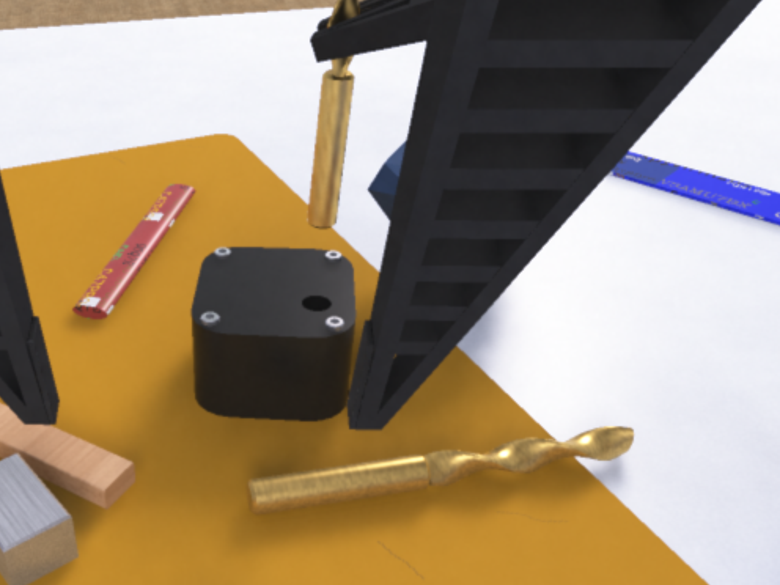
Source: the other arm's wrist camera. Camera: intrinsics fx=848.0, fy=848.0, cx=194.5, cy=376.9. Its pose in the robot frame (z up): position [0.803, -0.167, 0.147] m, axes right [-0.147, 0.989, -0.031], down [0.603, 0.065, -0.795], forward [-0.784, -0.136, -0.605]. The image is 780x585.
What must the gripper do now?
Swing the gripped bit's back end 3 deg to the left, pivoting on its bottom. Shift the gripped bit 1.5 mm away from the viewer. Then slide it straight in.
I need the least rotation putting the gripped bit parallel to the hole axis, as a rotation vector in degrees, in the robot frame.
[3, 2, 0]
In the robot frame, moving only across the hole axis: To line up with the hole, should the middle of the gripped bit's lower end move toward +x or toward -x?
-x
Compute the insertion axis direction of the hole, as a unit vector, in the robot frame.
[0.00, 0.00, -1.00]
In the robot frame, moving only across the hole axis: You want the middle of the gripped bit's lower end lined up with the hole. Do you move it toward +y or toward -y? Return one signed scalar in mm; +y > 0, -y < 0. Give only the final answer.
+0.1
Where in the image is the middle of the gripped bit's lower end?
(321, 223)
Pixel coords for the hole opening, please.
(316, 303)
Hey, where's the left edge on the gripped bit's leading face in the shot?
(309, 222)
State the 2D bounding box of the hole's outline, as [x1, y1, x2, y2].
[301, 295, 331, 311]
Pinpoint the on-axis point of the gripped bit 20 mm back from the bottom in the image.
(330, 143)
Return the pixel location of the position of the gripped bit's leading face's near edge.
(321, 228)
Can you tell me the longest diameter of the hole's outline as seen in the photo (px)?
30
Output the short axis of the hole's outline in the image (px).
16
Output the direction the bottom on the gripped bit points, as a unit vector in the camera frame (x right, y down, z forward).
[-0.02, 0.81, 0.58]
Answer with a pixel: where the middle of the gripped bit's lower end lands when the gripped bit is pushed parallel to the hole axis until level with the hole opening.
(316, 306)
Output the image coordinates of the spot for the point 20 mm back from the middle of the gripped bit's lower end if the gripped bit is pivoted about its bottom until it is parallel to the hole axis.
(326, 144)
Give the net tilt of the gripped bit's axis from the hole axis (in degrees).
3
